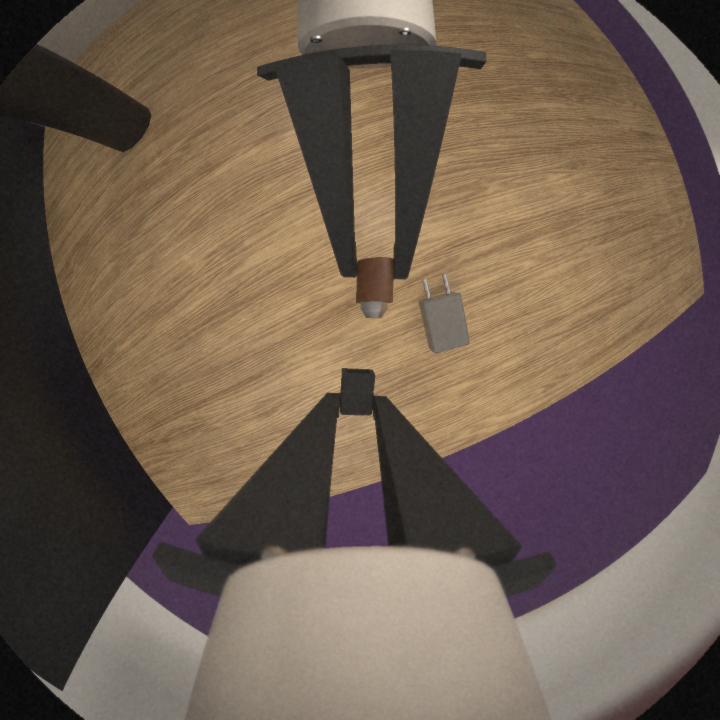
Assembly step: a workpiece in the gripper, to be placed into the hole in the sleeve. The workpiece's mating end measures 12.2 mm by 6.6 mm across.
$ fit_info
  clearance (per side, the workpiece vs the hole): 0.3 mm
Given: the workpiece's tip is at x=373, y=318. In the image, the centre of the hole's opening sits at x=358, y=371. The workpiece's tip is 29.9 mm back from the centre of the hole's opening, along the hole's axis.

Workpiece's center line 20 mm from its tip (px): x=374, y=279
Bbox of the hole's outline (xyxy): [346, 369, 370, 373]
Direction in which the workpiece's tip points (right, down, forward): [-0.03, 0.99, 0.10]
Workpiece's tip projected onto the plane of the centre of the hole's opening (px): x=369, y=374
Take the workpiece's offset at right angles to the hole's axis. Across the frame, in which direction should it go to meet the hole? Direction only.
left
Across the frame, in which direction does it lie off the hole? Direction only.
right
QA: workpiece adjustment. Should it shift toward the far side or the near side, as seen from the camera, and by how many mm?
Far side, 4.8 mm
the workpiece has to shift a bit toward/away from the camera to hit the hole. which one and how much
away, 4.8 mm
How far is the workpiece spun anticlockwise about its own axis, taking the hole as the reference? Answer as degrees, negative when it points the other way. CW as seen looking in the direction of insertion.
-40
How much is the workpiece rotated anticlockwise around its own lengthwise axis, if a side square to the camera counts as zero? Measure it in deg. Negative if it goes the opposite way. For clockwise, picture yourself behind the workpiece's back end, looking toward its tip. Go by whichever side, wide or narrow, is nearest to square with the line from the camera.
-32
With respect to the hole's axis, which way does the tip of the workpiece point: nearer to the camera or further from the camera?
Nearer
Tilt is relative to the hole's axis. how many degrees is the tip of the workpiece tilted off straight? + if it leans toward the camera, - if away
+7°
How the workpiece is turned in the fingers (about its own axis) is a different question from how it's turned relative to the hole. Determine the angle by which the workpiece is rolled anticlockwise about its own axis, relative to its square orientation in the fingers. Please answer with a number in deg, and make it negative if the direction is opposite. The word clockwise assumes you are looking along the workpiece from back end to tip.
-25
